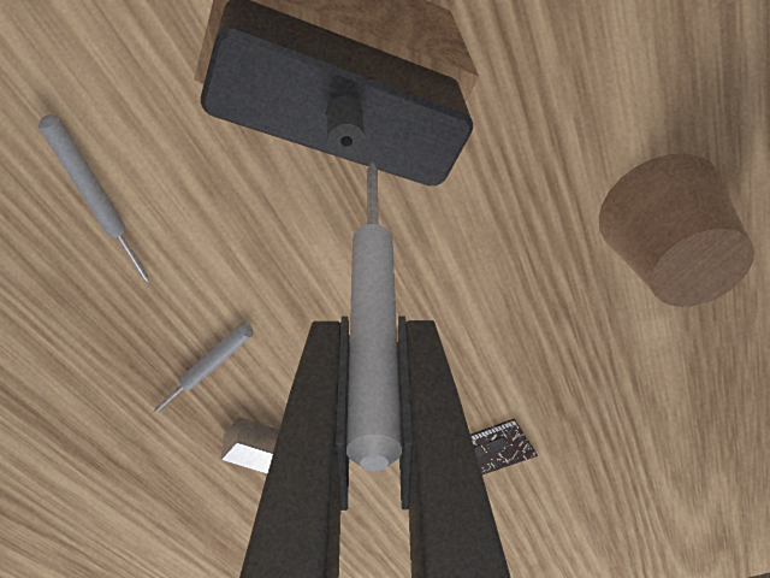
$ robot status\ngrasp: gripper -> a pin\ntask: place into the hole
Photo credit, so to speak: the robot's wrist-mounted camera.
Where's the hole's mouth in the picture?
[346, 141]
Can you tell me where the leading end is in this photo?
[372, 162]
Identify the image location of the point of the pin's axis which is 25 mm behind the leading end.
[372, 229]
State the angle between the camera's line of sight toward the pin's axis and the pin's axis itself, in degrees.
31.0 degrees
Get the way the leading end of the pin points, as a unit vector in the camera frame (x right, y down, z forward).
[-0.02, -0.67, 0.75]
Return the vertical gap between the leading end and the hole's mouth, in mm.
5 mm
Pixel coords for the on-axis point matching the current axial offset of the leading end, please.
[347, 151]
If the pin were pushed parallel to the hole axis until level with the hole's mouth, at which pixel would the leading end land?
[370, 151]
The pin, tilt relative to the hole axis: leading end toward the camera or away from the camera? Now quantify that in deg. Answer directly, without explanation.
away, 0.3 degrees
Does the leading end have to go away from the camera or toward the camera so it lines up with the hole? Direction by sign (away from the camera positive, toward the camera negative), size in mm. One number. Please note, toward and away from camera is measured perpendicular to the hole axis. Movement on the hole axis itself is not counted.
-3
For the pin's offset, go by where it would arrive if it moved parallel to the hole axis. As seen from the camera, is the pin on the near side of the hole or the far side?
far
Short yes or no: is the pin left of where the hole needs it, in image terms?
No
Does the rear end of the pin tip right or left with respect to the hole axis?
left
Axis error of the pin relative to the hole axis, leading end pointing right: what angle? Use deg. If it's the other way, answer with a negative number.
3.6
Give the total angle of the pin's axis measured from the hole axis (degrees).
3.6 degrees
